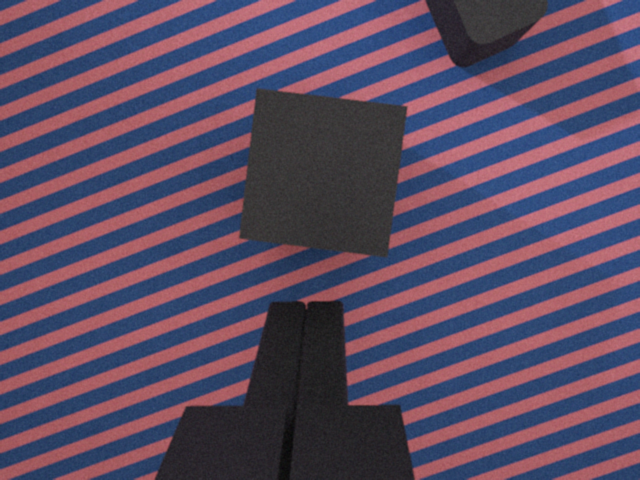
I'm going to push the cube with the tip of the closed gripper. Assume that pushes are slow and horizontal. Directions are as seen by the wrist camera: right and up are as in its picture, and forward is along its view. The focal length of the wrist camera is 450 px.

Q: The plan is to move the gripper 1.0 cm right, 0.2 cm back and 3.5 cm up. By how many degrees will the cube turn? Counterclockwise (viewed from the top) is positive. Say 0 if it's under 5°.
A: 8

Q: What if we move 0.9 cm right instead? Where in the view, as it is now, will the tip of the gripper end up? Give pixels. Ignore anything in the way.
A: (334, 319)

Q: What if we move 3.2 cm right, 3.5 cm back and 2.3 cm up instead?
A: (423, 254)
